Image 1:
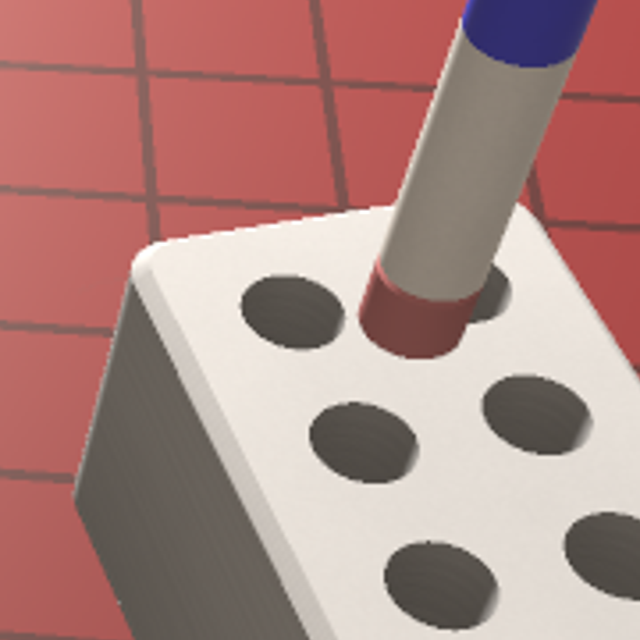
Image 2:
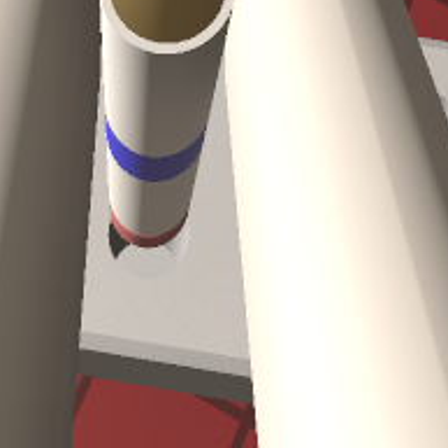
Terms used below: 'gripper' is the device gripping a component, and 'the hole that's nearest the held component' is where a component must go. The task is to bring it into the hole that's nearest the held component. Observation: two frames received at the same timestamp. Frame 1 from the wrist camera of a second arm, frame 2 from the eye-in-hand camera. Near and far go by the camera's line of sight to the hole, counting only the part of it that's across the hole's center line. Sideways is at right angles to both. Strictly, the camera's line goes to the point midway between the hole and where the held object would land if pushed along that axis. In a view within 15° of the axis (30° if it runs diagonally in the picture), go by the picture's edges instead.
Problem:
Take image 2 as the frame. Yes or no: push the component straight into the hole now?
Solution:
Yes. It's lined up and straight, so slide it straight in.
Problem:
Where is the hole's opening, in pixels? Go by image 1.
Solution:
[364, 442]
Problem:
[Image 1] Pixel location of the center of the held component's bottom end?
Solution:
[408, 328]
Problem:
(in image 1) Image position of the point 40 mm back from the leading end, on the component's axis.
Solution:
[517, 37]
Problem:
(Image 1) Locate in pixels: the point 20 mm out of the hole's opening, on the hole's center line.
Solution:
[411, 318]
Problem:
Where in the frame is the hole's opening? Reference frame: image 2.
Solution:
[148, 232]
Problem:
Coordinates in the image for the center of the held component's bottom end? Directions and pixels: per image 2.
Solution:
[149, 204]
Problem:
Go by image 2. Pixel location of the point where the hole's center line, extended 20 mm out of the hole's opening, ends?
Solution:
[151, 203]
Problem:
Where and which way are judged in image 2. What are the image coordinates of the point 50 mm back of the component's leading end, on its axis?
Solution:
[157, 104]
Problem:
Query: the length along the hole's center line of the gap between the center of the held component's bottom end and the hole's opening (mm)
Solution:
18.1 mm
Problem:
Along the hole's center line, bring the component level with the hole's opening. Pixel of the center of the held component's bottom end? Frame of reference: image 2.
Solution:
[147, 230]
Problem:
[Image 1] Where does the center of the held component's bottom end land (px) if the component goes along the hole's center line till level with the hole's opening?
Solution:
[365, 440]
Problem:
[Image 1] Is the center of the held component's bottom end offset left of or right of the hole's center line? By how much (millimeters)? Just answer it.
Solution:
0.0 mm
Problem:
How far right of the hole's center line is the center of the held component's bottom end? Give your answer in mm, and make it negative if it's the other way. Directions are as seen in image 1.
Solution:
0.0
